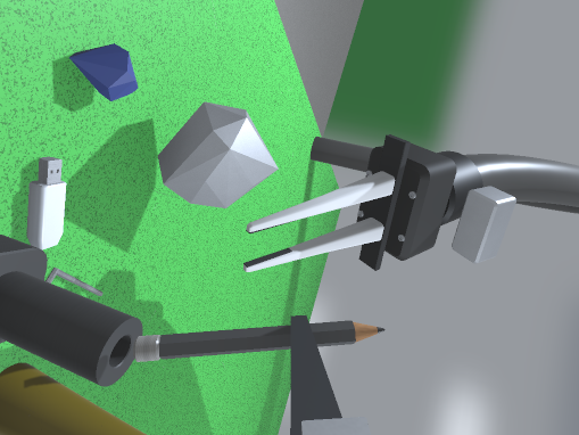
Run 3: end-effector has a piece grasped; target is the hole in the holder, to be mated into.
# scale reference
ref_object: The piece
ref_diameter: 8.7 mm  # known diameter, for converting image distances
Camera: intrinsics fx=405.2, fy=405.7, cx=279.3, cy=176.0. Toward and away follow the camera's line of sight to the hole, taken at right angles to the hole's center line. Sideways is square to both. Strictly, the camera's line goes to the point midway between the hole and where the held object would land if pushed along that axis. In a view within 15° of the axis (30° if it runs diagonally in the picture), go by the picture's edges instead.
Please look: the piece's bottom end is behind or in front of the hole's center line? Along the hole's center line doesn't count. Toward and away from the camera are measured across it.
in front
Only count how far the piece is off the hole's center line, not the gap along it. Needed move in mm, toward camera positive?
-7.5 mm
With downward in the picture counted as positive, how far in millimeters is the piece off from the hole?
-2.6 mm
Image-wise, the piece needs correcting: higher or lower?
Lower
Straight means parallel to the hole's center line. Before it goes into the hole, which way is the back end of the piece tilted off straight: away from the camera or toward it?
The back end is tilted 10° away from the camera.
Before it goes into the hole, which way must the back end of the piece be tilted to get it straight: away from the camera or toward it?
The back end must be tilted 10° toward the camera.
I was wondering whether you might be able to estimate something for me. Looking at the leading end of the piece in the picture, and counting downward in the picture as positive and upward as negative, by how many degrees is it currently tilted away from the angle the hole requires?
+25°
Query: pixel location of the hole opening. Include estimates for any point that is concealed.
[121, 351]
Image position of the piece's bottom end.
[135, 349]
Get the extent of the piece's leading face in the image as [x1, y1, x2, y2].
[133, 339, 138, 359]
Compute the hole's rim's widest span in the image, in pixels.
36 px
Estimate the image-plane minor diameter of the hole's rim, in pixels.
15 px
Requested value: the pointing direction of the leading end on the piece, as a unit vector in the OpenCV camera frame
[-1.00, 0.05, -0.07]
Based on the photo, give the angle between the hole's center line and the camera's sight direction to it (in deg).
62 degrees
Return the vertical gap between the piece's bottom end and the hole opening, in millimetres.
8.9 mm
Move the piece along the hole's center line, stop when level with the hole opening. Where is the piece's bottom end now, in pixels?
[115, 340]
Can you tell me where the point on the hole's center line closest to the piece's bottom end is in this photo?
[140, 359]
